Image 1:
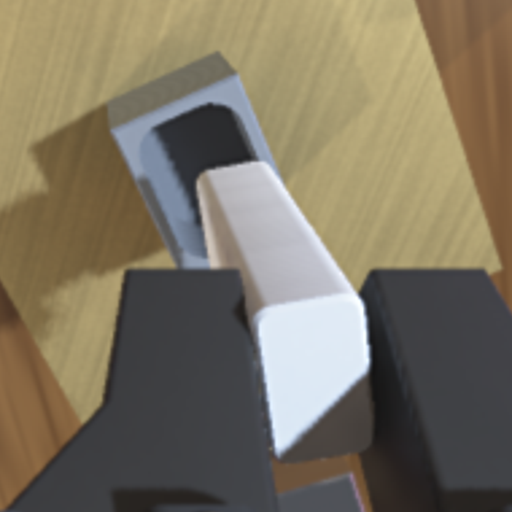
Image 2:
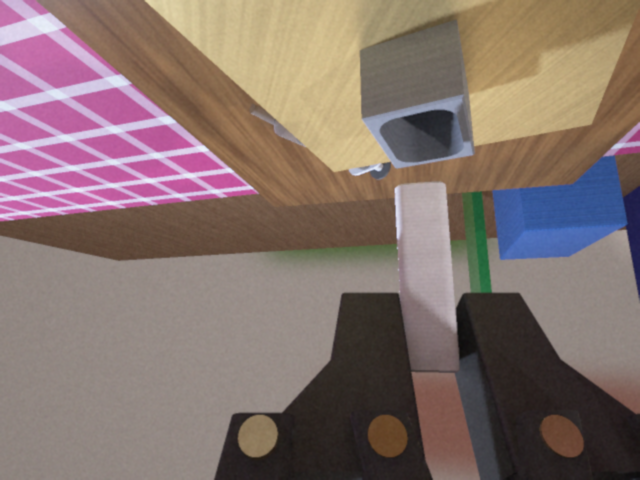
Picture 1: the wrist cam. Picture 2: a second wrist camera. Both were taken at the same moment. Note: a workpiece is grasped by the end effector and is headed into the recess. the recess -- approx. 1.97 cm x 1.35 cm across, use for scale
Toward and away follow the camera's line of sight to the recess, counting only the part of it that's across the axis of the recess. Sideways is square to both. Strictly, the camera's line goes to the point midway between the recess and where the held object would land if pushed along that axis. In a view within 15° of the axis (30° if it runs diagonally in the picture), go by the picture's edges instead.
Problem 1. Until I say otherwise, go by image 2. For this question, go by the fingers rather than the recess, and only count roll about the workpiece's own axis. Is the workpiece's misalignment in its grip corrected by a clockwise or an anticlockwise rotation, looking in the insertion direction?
Clockwise
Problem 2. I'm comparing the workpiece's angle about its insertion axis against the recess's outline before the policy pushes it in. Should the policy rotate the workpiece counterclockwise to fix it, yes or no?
Yes.
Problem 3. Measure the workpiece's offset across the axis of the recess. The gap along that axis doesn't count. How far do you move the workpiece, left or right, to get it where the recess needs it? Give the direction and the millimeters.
1.5 mm right
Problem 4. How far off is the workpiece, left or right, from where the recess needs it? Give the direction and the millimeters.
1.5 mm left
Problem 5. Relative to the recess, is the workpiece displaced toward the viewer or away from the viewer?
Toward the viewer
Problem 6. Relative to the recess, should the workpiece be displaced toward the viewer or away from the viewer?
Away from the viewer
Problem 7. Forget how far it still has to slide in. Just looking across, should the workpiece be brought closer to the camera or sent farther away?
farther away
